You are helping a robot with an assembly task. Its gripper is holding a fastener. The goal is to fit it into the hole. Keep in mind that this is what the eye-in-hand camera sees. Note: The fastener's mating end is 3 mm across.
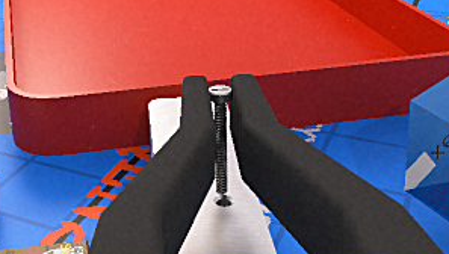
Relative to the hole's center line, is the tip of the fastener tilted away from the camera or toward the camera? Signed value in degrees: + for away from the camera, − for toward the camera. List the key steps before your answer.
If it were straight, the fastener would be seen about 57° from end-on
It's seen about 60° from end-on
Its rear end leans 60 - 57 = 3° away from the camera, so its tip points toward the camera
Answer: -3
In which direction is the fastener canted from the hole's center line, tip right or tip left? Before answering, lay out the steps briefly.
Tip at x=221, y=191
20 mm back along its center line: x=220, y=113
If it were straight, that would be at x=222, y=116
The difference has a component of 2.5 px left
At about 4.5 px/mm, that's 2.5 / 4.5 = 0.6 mm
Its rear end leans asin(0.6 / 20) = 2° that way, so its tip points right
Answer: Right
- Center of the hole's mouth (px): x=223, y=200
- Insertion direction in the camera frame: [0.05, 0.91, 0.40]
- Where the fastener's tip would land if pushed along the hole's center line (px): x=221, y=201
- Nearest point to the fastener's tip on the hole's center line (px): x=224, y=191
